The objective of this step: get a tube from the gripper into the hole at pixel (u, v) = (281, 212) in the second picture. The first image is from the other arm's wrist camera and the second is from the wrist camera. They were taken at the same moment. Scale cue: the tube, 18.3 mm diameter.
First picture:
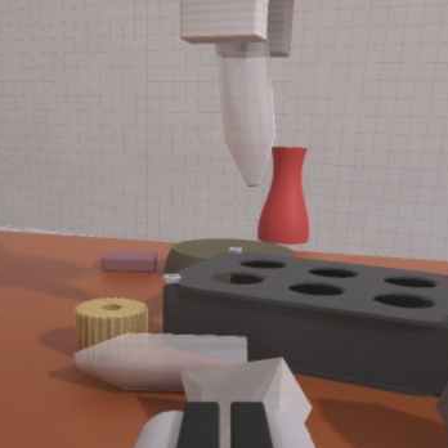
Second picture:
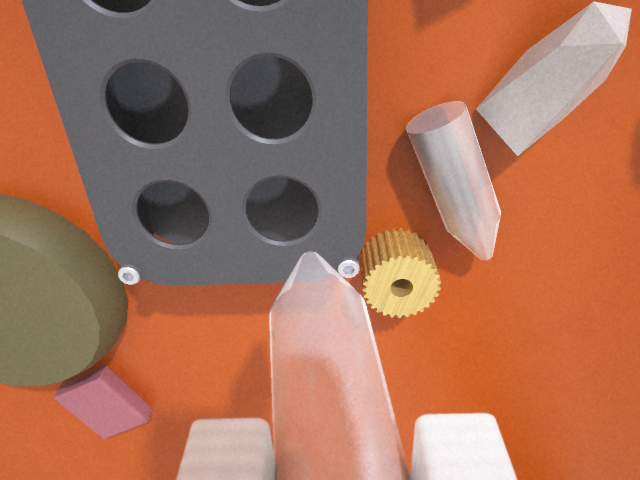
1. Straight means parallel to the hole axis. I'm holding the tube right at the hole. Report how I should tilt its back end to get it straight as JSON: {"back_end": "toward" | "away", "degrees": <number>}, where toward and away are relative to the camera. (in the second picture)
{"back_end": "toward", "degrees": 5}
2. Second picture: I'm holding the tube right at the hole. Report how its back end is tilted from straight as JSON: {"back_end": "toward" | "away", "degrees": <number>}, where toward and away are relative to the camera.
{"back_end": "away", "degrees": 5}
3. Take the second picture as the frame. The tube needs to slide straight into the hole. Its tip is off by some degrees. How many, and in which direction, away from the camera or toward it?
5 degrees, toward the camera.
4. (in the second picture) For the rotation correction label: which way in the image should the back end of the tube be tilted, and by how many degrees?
Left, 8°
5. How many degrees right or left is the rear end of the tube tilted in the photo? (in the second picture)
8° right.
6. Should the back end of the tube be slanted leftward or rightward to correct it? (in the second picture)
It should be slanted leftward.
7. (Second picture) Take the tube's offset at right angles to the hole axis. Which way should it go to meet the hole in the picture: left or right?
Left
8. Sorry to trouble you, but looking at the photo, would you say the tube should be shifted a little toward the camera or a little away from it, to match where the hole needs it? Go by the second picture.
away
